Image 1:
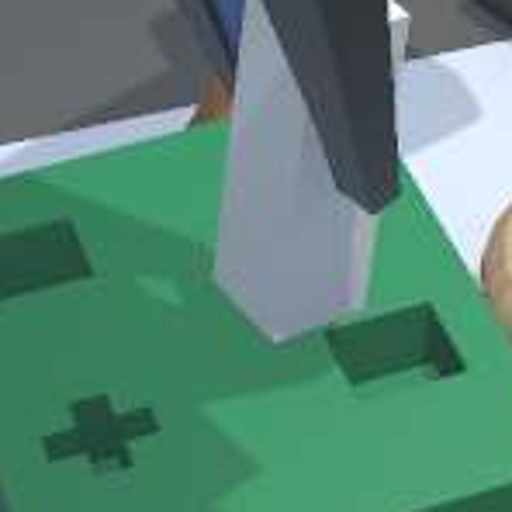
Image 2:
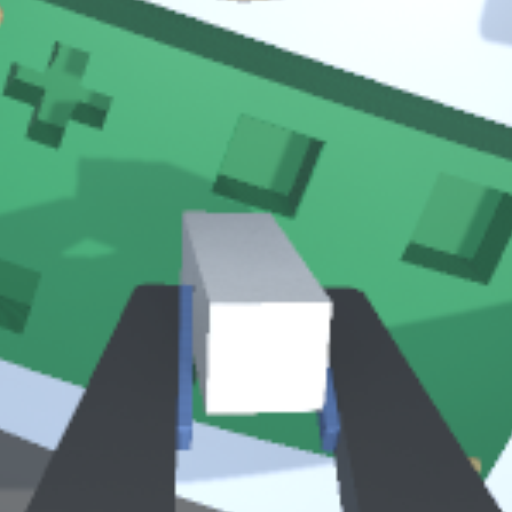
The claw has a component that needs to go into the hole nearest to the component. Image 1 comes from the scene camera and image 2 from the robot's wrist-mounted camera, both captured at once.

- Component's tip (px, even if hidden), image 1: (287,296)
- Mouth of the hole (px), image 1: (394,349)
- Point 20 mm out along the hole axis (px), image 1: (384,236)
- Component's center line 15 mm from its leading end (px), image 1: (300,208)
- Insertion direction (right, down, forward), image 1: [0.07, 0.84, 0.54]
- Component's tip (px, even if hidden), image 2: (224,253)
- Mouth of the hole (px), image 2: (267,168)
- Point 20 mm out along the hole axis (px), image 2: (274,211)
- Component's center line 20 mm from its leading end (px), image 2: (239,289)
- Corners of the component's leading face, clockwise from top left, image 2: (185,213), (267,214), (263,291), (182,291)
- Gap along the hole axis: 11 mm
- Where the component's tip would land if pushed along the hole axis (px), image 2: (224,226)
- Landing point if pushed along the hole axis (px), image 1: (294,360)
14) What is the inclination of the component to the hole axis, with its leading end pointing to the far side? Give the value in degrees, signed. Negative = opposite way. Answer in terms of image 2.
9
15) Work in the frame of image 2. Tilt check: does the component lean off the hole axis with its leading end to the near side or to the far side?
Far side
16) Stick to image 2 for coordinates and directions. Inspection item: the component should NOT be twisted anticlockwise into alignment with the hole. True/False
True
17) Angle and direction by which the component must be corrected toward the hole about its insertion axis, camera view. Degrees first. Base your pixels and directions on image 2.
17° clockwise
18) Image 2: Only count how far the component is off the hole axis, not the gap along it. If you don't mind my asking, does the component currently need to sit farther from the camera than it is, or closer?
closer
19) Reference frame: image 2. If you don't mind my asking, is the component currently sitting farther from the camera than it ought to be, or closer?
farther
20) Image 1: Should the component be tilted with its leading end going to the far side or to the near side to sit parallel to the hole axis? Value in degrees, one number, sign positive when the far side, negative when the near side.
0
